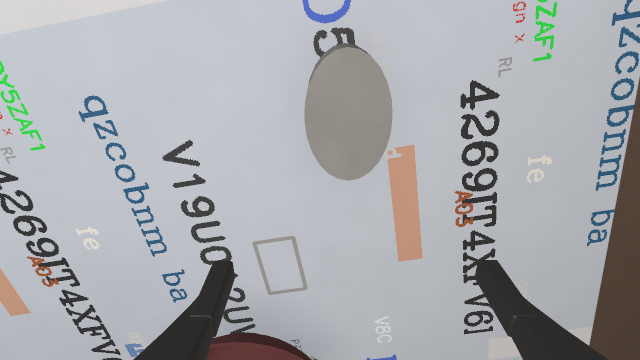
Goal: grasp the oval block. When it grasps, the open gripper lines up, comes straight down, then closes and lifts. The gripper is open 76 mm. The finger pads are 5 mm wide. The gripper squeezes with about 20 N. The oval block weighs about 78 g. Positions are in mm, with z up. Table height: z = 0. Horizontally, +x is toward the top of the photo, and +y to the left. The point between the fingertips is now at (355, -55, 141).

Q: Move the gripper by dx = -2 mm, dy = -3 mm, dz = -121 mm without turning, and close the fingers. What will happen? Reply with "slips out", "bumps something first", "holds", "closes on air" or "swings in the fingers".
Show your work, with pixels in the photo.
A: Open fingertips: (282, 145) and (404, 145)
Their height above the table: 20 mm
Way in: clear.
The fingers overlap it by 7 mm from their tips.
Width at the pads: 45 mm
Once gripped, the pads press on it about 15° from head-on.
Weight: about 78 g
Center of mass: (346, 113), 19 mm horizontally from the middle of where it's gripped
The pads can hold that.
Answer: holds

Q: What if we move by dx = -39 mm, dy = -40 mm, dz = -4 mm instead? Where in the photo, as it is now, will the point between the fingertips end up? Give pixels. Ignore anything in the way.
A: (457, 348)

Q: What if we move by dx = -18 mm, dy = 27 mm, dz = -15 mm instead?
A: (278, 281)

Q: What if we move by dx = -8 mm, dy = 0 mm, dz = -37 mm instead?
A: (346, 227)

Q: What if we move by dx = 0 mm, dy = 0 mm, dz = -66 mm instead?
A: (343, 180)
